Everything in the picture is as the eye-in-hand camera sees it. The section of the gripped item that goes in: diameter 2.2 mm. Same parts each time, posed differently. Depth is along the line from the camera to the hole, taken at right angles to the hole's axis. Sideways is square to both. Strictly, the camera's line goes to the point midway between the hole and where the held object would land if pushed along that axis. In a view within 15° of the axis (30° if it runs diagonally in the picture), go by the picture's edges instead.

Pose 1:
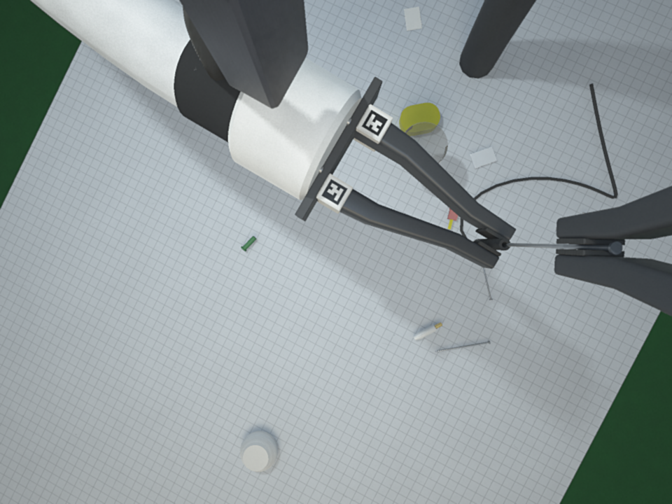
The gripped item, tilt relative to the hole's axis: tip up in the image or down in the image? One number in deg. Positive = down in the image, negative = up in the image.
-0.1
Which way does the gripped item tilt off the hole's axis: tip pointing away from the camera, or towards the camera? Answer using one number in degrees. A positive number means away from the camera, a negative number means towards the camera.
0.0
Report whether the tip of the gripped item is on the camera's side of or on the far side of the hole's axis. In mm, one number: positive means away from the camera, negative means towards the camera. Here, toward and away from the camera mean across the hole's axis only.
-0.4
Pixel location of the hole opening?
(505, 244)

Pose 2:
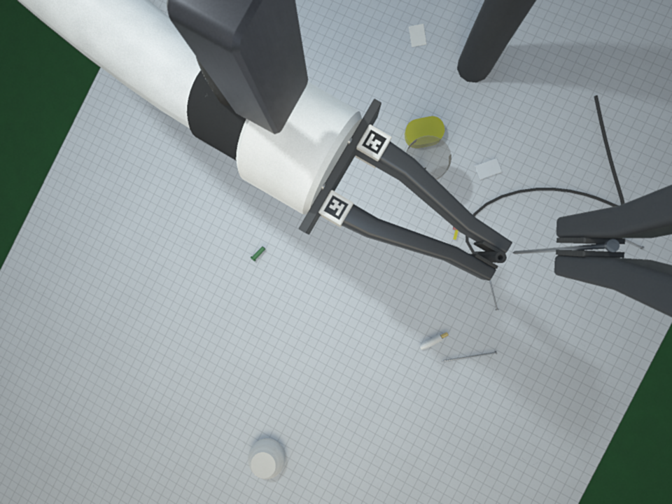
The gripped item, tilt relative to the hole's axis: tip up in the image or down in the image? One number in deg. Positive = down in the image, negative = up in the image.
2.8
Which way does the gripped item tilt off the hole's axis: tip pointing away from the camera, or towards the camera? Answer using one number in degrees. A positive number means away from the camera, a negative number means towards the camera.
2.0
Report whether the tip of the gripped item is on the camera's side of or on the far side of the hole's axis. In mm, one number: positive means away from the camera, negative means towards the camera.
2.4
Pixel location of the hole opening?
(500, 257)

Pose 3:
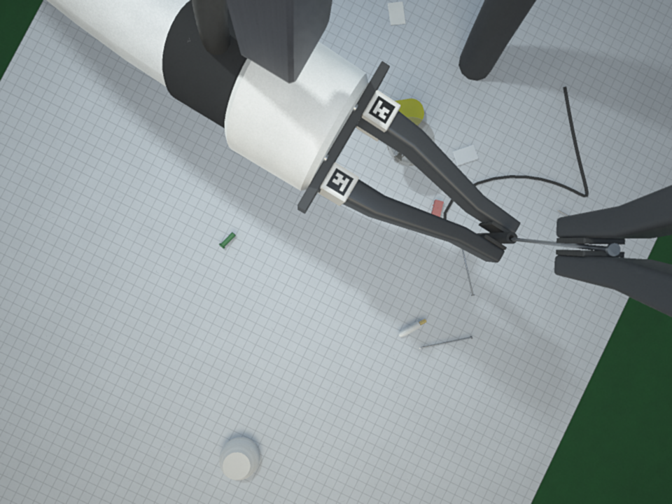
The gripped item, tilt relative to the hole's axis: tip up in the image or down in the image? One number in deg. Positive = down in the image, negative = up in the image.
-2.9
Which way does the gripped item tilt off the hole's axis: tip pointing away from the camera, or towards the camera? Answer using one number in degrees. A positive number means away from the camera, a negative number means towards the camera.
8.0
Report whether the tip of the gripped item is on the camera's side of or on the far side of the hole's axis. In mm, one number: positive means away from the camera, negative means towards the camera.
-0.8
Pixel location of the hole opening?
(512, 238)

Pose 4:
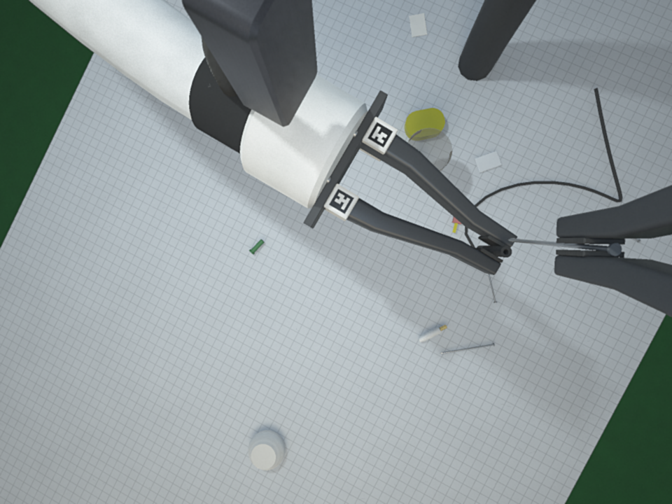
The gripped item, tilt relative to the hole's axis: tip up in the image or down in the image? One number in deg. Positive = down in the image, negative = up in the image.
-2.7
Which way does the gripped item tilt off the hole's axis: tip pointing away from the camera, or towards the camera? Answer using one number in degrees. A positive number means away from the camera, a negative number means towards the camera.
-0.1
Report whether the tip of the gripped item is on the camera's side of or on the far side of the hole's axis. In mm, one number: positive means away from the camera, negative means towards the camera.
-4.1
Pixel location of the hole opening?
(506, 251)

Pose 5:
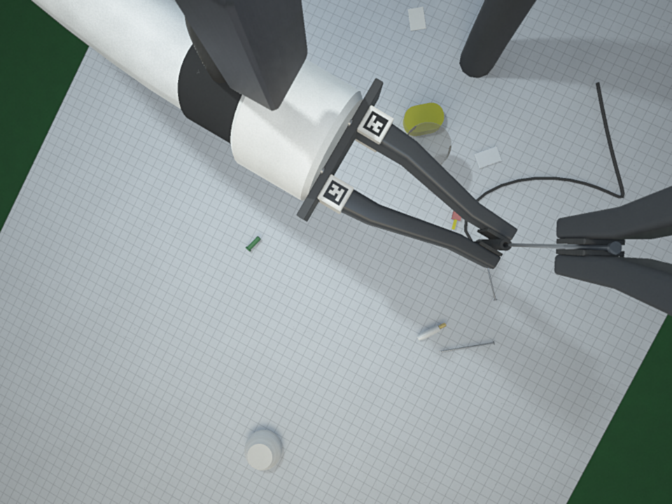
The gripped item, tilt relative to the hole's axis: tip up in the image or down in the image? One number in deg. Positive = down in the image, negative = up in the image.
0.0
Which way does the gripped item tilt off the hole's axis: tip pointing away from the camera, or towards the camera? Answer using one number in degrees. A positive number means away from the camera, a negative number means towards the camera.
0.0
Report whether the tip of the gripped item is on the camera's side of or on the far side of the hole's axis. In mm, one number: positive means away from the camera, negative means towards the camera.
0.0
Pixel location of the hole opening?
(506, 244)

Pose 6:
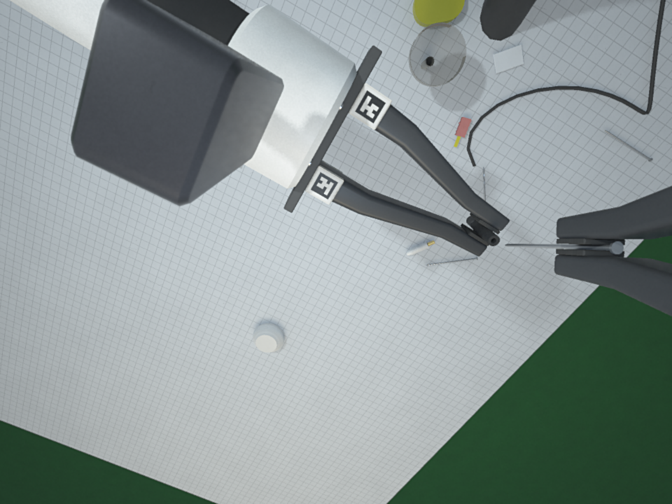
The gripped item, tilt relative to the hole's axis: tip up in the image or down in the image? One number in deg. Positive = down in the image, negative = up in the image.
19.4
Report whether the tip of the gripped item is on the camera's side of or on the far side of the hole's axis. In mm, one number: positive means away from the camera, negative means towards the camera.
4.2
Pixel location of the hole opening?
(494, 240)

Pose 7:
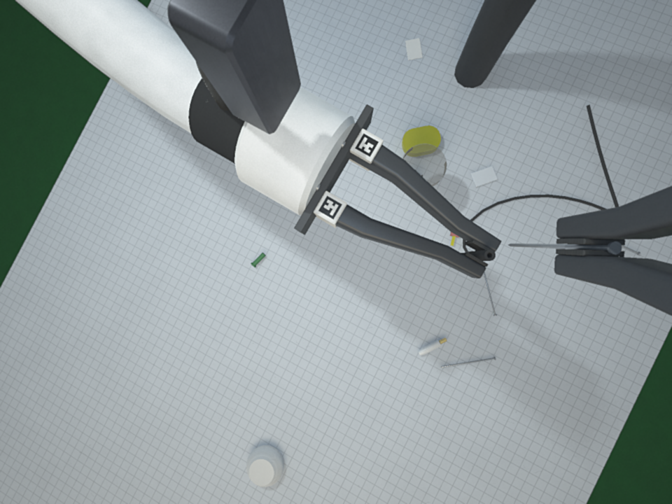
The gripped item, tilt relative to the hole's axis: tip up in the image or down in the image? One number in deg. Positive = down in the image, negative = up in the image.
-3.6
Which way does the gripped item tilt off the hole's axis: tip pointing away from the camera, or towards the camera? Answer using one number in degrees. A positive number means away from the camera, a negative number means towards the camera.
-1.2
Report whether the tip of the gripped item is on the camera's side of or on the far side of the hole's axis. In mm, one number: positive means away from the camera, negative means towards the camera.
4.4
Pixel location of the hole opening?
(490, 255)

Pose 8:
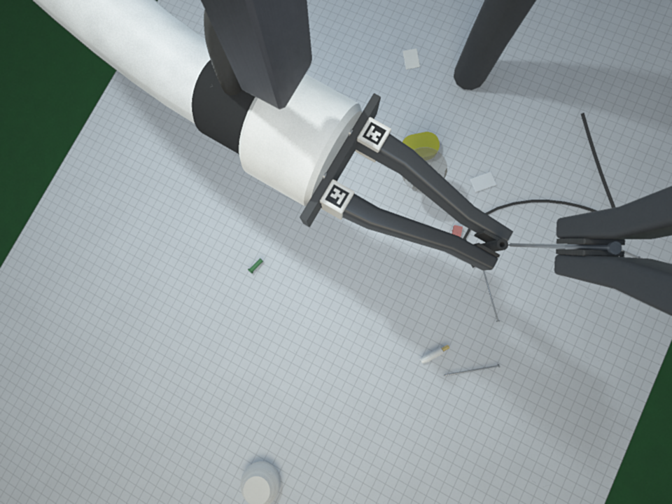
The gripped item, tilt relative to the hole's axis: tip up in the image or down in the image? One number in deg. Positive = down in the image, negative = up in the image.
-6.4
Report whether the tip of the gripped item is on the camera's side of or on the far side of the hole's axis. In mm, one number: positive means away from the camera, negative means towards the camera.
-1.3
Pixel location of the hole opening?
(502, 244)
